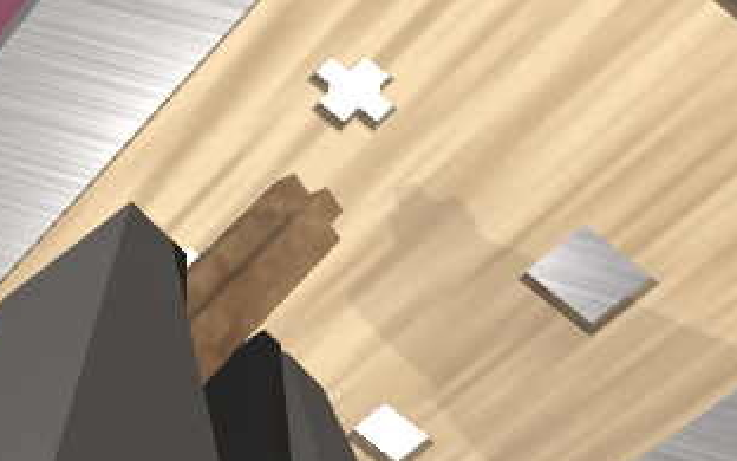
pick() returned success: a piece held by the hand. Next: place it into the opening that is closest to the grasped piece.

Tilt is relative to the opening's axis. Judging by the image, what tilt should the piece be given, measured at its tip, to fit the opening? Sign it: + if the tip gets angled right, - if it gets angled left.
-19°
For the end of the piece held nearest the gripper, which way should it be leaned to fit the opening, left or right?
right
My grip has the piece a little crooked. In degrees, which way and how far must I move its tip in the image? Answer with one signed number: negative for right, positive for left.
19°
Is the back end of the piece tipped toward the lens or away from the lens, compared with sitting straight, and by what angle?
Away from the lens, 9°
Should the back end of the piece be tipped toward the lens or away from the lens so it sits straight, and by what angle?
Toward the lens, 9°
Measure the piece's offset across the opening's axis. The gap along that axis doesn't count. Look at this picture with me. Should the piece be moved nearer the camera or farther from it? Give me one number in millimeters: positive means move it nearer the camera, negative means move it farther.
+3.3 mm
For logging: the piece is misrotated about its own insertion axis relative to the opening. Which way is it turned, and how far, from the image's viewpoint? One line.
clockwise 12 degrees
